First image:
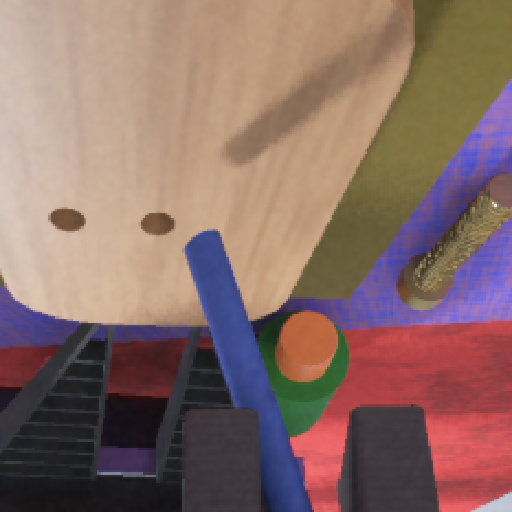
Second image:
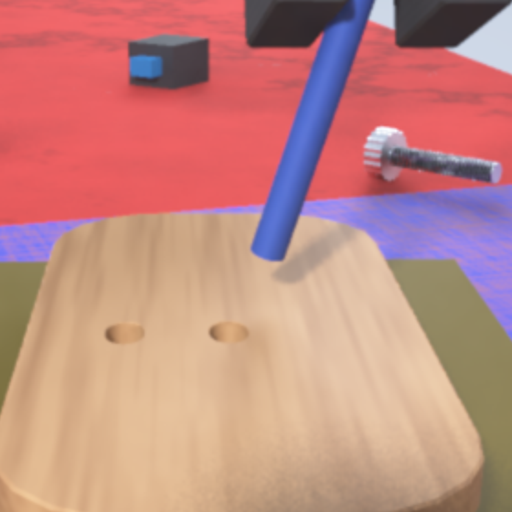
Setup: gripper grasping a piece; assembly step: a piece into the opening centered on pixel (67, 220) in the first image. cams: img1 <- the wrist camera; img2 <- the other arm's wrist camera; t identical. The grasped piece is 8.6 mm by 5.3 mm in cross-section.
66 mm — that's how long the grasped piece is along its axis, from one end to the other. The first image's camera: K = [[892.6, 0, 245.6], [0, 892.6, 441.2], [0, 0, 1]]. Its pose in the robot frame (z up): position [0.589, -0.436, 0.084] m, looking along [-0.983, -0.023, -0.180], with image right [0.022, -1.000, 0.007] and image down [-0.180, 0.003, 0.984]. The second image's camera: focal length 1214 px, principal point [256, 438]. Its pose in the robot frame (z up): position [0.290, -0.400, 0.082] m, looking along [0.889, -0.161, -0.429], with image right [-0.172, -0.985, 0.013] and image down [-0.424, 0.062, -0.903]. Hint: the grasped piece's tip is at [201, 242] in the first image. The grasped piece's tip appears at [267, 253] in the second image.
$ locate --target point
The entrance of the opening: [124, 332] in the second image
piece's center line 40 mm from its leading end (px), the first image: [285, 493]
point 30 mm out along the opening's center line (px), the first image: [61, 399]
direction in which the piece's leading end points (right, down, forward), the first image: [-0.31, -0.94, 0.14]
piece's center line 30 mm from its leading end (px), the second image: [336, 52]
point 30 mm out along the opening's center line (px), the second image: [117, 116]
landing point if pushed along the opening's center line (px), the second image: [266, 303]
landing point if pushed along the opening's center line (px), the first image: [201, 193]
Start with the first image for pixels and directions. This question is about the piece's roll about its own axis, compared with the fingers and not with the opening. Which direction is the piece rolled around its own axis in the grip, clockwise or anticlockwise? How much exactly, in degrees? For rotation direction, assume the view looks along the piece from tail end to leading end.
clockwise, 21 deg
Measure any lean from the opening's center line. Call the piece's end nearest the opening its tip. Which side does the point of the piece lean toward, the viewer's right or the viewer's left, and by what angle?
The viewer's left, 18°
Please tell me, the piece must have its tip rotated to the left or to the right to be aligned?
To the right.
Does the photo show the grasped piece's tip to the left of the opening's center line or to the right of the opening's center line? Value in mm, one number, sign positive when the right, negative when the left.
+20.9
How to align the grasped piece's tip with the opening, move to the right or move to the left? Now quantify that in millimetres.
left, 20.9 mm
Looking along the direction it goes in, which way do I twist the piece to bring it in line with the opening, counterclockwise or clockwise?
Twist it 14° counterclockwise.
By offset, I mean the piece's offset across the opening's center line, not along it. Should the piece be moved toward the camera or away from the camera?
away from the camera
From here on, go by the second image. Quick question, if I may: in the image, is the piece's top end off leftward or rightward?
It is off 18° rightward.
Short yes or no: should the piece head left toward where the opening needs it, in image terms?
Yes
